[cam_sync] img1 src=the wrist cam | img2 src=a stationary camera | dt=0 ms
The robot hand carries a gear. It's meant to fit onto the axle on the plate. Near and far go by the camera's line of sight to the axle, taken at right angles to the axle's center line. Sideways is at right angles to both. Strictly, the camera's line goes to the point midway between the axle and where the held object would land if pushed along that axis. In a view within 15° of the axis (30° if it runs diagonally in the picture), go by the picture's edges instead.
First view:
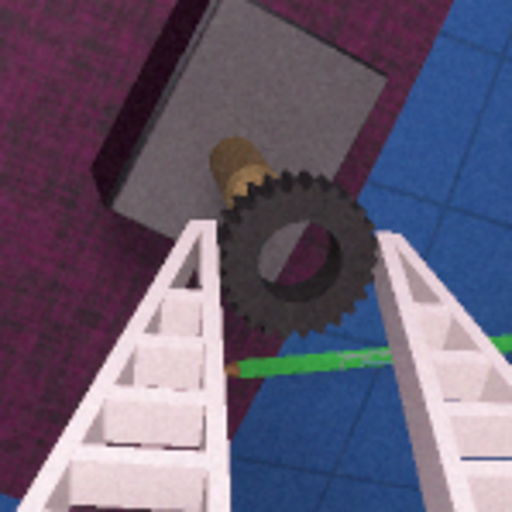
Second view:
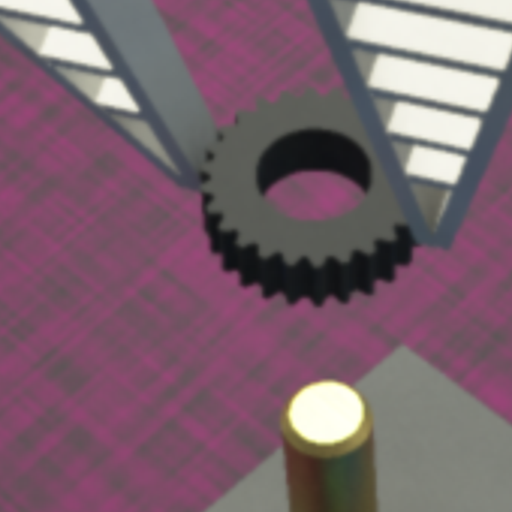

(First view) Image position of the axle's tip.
x=255, y=196
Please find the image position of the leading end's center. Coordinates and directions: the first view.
x=289, y=246
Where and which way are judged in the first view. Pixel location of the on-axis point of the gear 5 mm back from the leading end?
x=295, y=255
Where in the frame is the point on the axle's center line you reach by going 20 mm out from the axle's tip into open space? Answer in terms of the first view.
x=268, y=218
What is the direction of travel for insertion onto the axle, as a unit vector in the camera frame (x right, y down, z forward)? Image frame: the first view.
[-0.05, -0.29, 0.96]
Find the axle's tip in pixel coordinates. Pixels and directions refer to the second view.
x=326, y=412
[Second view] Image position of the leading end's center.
x=314, y=216
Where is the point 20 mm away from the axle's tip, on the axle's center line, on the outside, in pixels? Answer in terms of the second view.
x=320, y=329
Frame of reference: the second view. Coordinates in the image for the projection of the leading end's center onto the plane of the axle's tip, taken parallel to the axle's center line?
x=328, y=407
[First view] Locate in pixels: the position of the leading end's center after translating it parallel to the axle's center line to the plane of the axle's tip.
x=256, y=192
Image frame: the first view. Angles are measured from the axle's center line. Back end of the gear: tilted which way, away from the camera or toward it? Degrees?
Away from the camera, 4°
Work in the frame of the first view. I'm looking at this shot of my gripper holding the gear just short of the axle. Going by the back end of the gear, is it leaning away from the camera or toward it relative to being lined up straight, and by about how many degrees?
Away from the camera, 4°
